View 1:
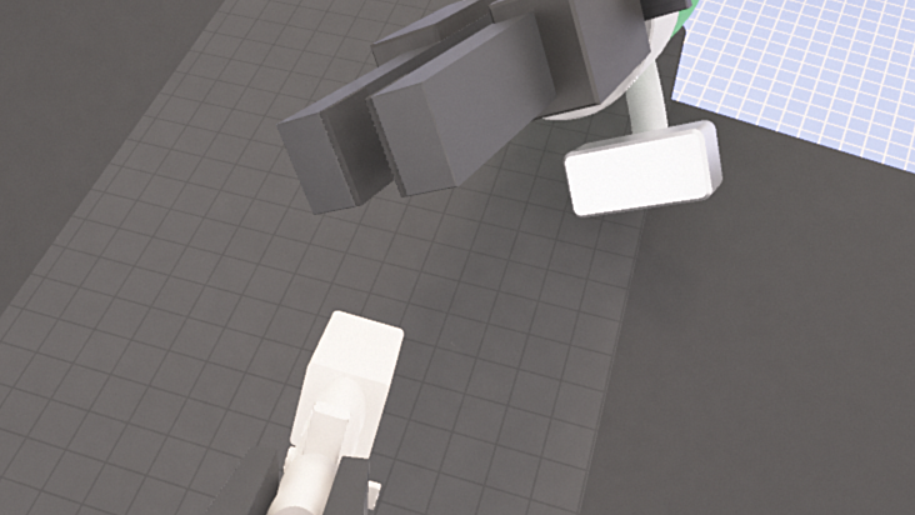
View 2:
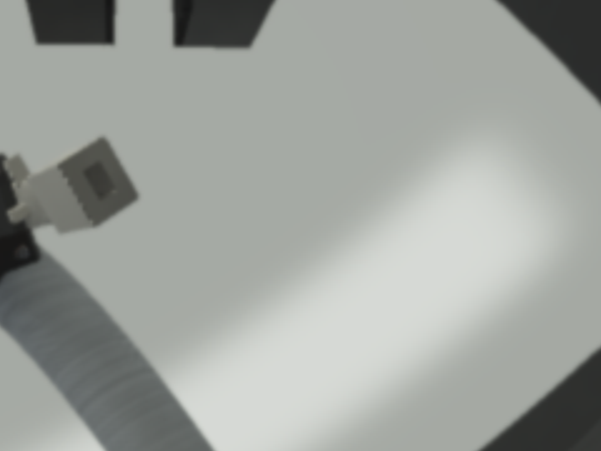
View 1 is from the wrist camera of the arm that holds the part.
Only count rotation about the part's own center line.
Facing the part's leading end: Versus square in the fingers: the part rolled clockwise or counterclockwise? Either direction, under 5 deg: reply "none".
counterclockwise

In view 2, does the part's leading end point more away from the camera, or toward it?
toward

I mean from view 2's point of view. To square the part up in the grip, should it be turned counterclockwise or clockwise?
clockwise

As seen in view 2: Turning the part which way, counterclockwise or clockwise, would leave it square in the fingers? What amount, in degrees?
clockwise, 12 deg

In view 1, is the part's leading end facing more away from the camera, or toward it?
away
